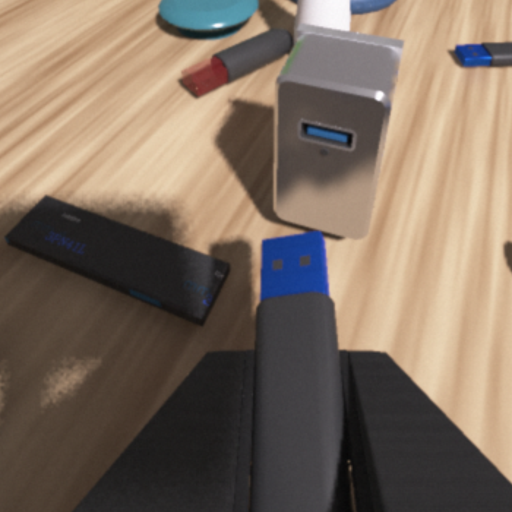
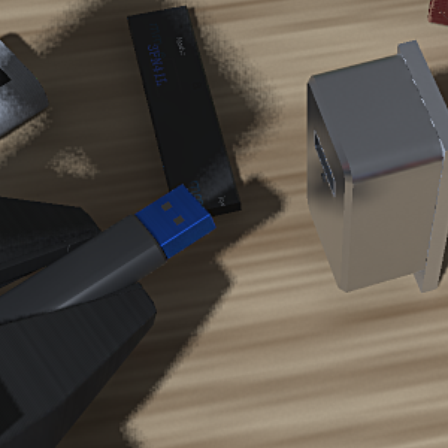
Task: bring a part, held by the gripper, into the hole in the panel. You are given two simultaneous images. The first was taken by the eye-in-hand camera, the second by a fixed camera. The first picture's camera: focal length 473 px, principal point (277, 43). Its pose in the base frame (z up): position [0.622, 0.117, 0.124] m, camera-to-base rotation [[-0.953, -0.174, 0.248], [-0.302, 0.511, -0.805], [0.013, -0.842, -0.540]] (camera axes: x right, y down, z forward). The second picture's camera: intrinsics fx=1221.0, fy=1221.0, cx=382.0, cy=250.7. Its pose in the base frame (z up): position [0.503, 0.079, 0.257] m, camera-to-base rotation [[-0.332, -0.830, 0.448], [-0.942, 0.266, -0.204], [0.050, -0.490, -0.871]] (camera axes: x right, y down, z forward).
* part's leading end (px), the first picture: (293, 240)
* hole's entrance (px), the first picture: (326, 135)
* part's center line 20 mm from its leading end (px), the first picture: (296, 354)
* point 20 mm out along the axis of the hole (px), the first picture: (304, 200)
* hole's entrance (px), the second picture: (324, 163)
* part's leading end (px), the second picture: (199, 205)
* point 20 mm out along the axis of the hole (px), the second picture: (231, 188)
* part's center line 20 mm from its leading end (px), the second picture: (116, 258)
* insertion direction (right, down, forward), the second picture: [0.94, -0.27, 0.20]
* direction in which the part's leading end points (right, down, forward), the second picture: [0.80, -0.54, 0.26]
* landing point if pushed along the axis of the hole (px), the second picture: (324, 172)
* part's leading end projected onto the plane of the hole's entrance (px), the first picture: (323, 147)
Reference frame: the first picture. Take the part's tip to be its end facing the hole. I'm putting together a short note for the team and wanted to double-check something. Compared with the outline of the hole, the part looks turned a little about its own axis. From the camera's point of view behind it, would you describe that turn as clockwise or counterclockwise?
Counterclockwise
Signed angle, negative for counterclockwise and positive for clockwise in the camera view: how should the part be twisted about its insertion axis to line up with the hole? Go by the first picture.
16°
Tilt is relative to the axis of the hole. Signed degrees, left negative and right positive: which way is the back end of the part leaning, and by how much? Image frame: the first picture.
+18°
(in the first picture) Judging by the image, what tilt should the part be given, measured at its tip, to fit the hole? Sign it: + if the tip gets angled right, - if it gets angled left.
18°
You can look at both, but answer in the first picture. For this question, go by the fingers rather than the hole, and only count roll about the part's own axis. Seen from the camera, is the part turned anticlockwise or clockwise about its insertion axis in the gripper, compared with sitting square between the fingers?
Anticlockwise
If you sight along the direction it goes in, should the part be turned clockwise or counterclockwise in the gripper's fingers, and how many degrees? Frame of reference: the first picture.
Clockwise, 16 degrees
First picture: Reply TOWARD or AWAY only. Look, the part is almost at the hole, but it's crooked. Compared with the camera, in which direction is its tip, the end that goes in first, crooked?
TOWARD
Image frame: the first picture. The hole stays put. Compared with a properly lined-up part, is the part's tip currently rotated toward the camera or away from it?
The tip is rotated 2° toward the camera.
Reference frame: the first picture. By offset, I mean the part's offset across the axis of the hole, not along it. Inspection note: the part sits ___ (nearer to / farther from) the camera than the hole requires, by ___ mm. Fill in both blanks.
Farther from, 4.0 mm
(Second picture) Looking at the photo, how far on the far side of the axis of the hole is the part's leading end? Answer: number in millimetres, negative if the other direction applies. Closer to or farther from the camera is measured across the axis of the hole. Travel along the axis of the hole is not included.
3.6
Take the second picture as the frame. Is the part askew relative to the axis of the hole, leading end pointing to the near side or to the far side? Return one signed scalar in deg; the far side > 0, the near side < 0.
5
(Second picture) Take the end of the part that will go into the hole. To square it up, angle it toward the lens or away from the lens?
Toward the lens
